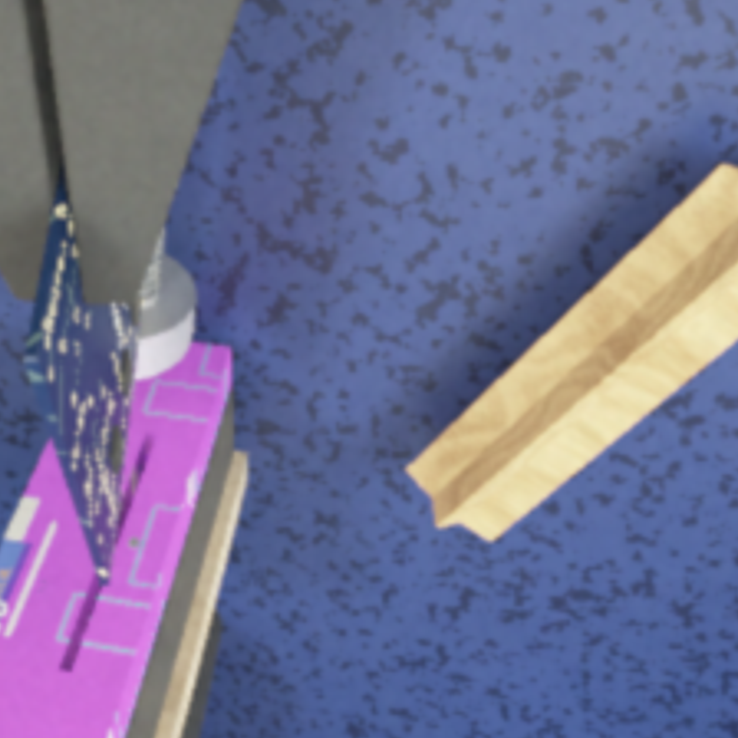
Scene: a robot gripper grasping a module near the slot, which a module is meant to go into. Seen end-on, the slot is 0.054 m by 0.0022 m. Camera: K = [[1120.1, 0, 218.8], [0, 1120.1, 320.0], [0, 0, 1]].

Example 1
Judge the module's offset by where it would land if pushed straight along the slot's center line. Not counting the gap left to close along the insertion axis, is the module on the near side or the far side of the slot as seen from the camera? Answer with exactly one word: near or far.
far

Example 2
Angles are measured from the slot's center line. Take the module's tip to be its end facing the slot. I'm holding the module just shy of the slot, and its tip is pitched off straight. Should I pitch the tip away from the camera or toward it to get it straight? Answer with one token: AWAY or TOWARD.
TOWARD

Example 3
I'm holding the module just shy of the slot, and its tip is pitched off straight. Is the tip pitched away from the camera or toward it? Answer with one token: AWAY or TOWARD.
AWAY

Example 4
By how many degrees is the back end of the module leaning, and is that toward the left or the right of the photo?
4°, toward the left.

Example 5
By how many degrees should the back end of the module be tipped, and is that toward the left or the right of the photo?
4°, toward the right.

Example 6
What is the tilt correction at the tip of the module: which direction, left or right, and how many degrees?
Left, 4°

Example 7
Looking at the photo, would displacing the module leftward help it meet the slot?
Yes

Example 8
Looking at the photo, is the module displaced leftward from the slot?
No

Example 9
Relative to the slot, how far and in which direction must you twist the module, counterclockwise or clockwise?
Twist it 8° clockwise.

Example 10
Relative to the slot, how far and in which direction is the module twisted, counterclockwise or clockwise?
It's twisted 8° counterclockwise.
